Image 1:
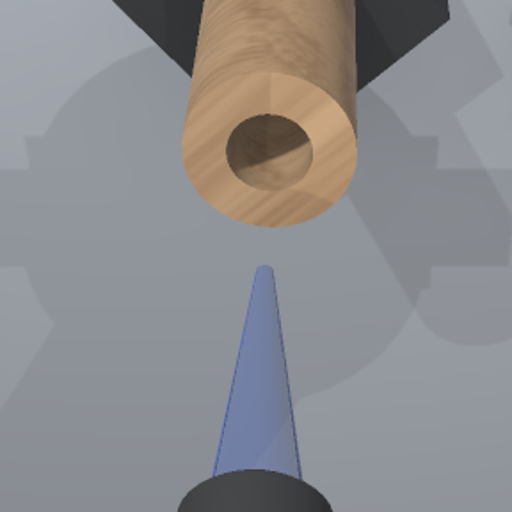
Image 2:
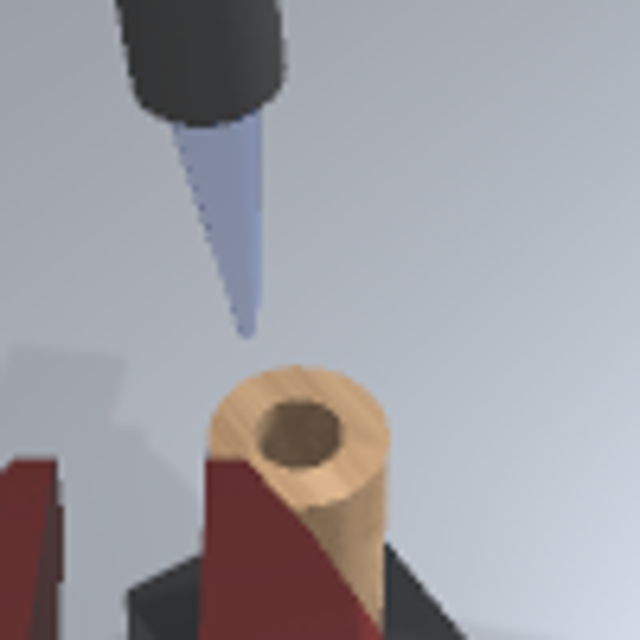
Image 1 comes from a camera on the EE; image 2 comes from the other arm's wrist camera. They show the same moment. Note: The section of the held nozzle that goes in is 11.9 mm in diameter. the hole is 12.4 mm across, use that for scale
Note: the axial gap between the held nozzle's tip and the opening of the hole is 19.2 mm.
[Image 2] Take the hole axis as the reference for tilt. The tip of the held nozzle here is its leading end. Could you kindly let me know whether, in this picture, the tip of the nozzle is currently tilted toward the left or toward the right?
The tip is tilted toward the right.
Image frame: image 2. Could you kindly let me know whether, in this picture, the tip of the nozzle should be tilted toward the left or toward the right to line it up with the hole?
The tip should be tilted toward the left.
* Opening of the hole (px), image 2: (298, 434)
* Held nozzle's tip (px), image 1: (264, 271)
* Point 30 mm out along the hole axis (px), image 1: (260, 279)
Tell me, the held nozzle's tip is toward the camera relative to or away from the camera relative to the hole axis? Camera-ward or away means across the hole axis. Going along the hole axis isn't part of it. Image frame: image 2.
Away
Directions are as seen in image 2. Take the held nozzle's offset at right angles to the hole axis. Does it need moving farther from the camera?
No.
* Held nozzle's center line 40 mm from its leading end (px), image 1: (256, 496)
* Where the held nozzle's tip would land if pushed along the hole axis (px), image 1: (270, 193)
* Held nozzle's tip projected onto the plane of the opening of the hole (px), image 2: (251, 427)
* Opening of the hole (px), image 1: (269, 153)
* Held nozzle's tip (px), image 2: (248, 332)
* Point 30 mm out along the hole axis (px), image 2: (297, 281)
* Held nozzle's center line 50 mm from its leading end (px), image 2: (202, 33)
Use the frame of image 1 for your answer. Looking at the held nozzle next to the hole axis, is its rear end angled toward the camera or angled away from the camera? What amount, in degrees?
Away, 4°
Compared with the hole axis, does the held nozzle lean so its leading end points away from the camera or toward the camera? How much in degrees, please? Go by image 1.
Toward, 4°
